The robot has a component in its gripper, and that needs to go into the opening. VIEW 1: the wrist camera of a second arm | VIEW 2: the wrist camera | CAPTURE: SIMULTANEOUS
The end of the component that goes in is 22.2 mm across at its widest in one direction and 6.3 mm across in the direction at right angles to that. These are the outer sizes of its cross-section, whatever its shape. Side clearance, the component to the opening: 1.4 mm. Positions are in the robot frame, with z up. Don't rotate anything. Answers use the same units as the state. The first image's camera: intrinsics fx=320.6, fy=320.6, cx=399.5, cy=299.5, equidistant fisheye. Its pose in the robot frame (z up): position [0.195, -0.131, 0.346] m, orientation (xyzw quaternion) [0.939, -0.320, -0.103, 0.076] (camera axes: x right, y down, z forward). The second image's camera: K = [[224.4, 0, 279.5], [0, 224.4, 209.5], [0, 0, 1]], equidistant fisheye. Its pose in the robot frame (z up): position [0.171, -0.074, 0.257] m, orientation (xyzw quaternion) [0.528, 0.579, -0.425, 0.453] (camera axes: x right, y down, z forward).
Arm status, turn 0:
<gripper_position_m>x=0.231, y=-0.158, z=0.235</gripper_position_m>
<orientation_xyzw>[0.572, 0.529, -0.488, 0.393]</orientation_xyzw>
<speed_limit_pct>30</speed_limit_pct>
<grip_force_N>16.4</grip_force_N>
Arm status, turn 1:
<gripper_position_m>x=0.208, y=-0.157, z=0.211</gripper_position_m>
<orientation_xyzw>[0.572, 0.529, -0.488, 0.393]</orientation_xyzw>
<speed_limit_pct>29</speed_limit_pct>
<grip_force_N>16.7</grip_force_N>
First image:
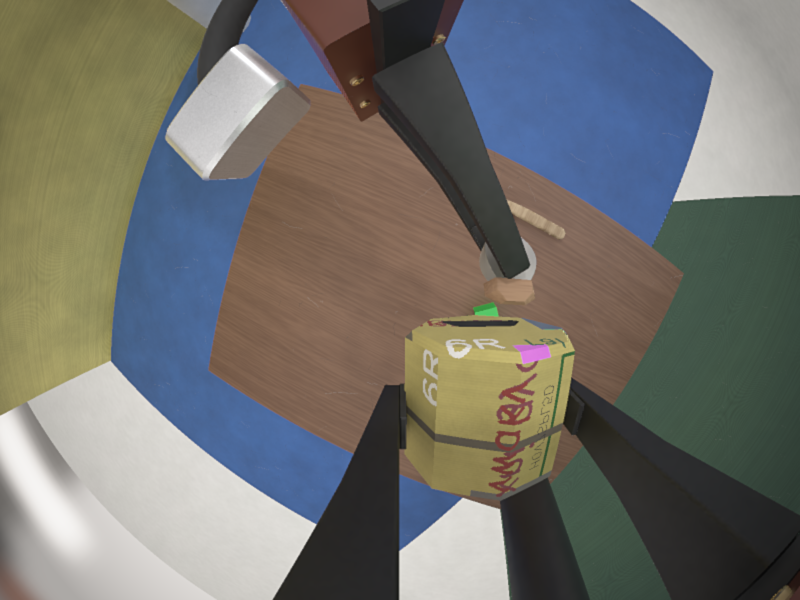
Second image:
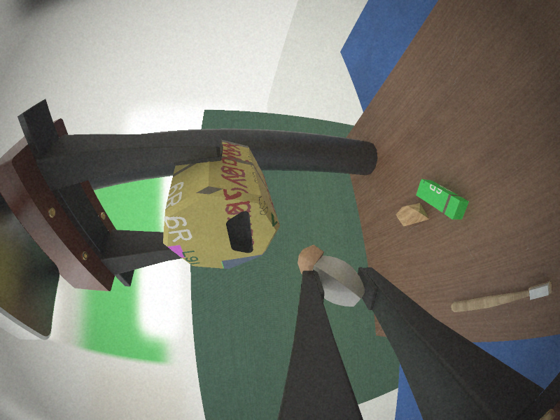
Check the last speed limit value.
29%
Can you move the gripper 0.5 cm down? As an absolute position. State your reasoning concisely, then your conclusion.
Now at x=0.208, y=-0.157, z=0.211
Move by x=0.000, y=0.000, z=-0.005
x: 0.208 + 0.000 = 0.208
y: -0.157 + 0.000 = -0.157
z: 0.211 - 0.005 = 0.206
So: x=0.208, y=-0.157, z=0.206
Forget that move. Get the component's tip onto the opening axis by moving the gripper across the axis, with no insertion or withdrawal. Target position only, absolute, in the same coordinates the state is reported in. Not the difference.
x=0.197, y=-0.146, z=0.239
